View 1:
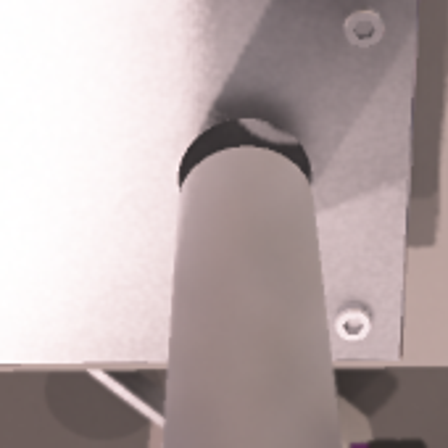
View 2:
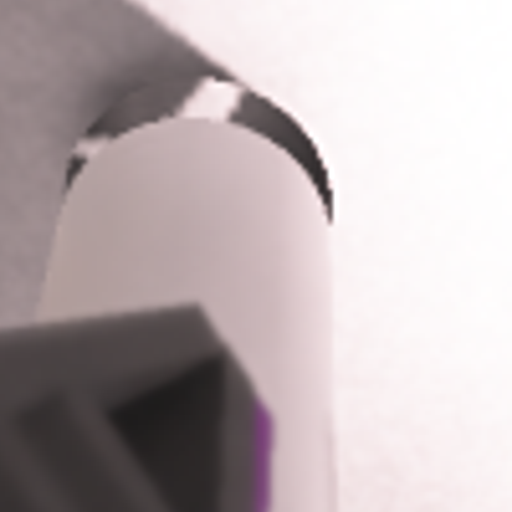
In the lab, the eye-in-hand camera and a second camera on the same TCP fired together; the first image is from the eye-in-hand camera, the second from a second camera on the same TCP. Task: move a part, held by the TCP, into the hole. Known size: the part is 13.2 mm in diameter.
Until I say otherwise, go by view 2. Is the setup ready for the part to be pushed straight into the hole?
Yes. It's lined up and straight, so push it straight in.
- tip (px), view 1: (245, 207)
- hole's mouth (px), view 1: (245, 178)
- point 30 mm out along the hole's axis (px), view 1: (250, 383)
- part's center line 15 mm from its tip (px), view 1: (248, 304)
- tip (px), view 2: (194, 247)
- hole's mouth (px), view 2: (197, 208)
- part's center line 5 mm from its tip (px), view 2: (190, 289)
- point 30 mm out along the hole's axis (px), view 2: (171, 491)
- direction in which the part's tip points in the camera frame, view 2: [-0.03, -0.48, 0.88]
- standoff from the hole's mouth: 0.5 cm
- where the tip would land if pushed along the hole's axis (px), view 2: (198, 207)
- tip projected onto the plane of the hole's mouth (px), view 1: (245, 178)
